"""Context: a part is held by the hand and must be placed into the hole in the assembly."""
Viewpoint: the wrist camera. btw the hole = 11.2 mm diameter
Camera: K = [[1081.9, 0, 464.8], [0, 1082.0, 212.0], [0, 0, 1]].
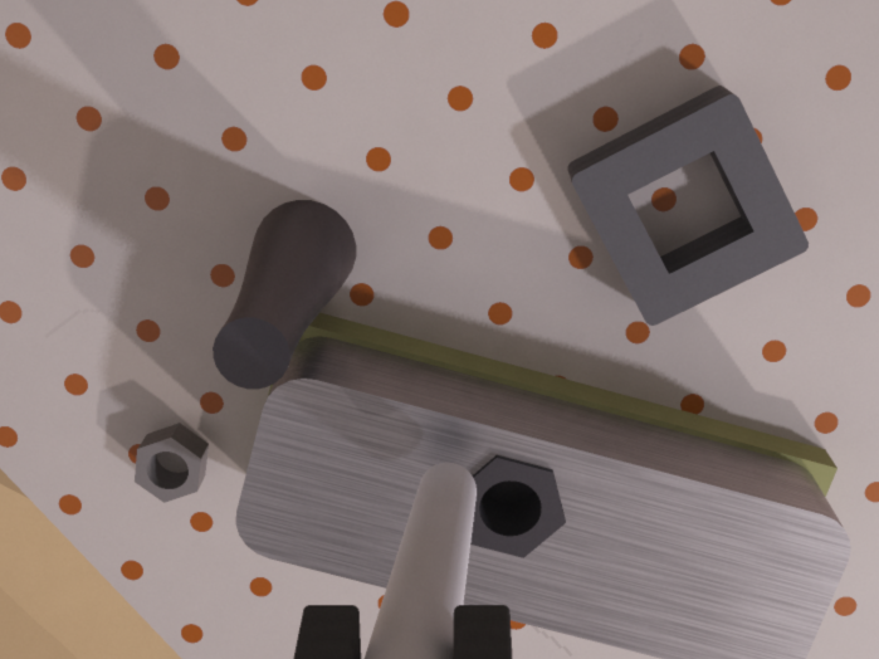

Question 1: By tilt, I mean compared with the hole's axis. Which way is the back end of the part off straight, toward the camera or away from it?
Toward the camera, by 14°.
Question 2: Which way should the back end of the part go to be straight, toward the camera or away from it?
Away from the camera, by 14°.
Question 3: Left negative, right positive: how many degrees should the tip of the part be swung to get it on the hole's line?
-2°
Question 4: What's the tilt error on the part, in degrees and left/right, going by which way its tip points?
2° right
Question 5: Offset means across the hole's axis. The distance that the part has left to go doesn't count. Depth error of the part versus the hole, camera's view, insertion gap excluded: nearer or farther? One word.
nearer
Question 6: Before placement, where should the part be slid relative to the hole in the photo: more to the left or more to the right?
It should be slid more to the right.
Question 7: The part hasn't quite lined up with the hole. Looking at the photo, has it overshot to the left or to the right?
It has overshot to the left.
